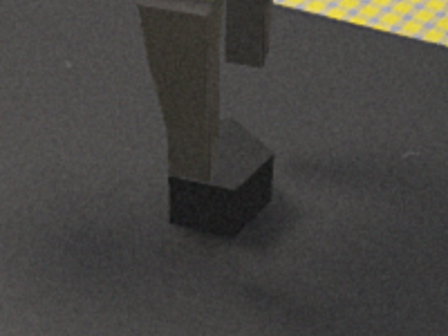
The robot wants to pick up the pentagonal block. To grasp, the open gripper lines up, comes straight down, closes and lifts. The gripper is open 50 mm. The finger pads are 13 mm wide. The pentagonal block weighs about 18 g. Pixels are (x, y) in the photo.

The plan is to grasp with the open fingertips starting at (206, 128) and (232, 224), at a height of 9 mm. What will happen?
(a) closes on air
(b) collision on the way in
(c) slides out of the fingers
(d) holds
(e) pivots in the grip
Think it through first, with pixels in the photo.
Way in: clear.
The fingers overlap it by 13 mm from their tips.
Width at the pads: 36 mm
Once gripped, the pads press on it about 5° from head-on.
Weight: about 18 g
Center of mass: (215, 177), 2 mm horizontally from the middle of where it's gripped
The pads can hold that.
Answer: d
